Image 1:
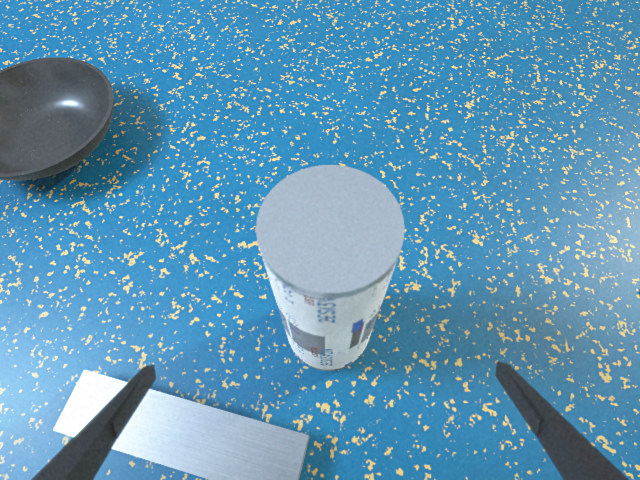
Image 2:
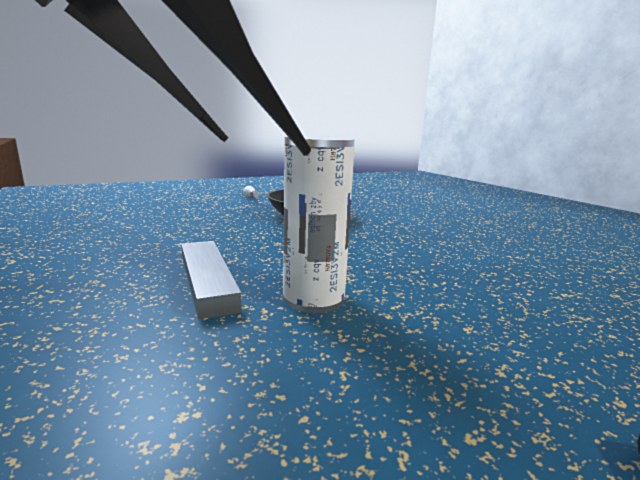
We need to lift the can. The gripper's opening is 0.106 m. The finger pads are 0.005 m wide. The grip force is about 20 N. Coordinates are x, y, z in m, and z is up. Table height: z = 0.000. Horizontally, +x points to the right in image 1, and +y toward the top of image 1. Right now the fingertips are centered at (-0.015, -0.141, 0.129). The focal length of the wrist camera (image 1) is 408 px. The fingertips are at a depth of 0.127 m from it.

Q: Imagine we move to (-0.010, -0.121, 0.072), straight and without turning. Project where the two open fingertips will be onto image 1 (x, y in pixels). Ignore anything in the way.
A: (218, 350) and (450, 347)

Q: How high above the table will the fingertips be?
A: 0.072 m

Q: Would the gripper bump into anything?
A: No.
